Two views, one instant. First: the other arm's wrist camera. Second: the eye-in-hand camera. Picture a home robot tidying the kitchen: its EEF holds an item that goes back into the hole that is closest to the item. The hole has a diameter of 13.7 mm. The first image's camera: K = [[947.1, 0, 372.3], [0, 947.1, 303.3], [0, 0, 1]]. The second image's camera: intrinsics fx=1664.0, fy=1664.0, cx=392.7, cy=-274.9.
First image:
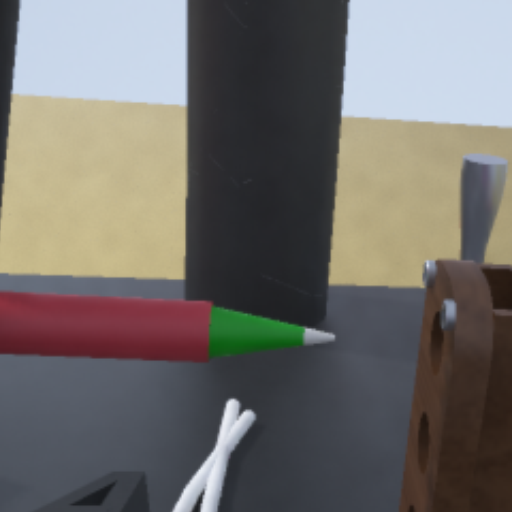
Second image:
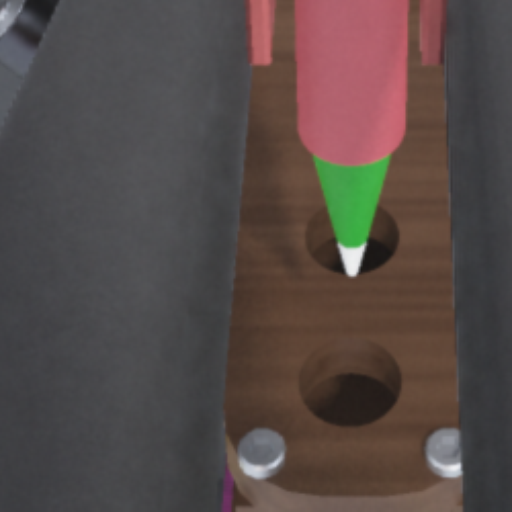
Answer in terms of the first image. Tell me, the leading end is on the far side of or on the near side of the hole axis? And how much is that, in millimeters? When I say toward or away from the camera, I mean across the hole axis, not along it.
0.2 mm to the far side
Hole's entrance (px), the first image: [436, 343]
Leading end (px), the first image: [334, 337]
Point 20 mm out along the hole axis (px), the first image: [342, 338]
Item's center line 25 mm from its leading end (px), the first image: [213, 332]
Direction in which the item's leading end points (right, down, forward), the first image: [0.99, 0.05, 0.13]
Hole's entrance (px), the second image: [350, 381]
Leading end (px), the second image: [351, 271]
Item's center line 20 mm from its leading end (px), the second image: [351, 159]
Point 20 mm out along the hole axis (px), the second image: [349, 280]
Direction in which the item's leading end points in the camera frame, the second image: [-0.01, 0.85, 0.53]
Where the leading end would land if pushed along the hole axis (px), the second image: [352, 381]
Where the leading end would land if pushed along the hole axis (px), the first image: [436, 342]
